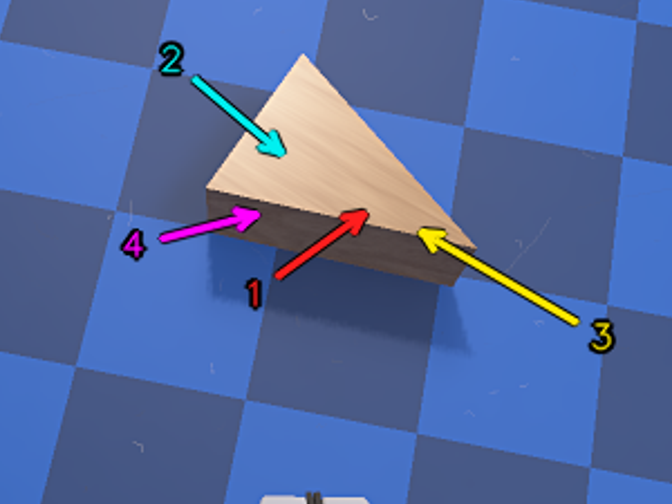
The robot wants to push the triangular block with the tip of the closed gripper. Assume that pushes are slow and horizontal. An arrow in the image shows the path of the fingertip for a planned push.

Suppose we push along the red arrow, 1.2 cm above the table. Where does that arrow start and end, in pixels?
From (278, 275) to (363, 214)

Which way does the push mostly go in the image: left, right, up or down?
right

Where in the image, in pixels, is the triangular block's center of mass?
(322, 185)

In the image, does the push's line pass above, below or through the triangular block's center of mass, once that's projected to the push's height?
Below it

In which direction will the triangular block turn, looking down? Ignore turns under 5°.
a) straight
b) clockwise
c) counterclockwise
c
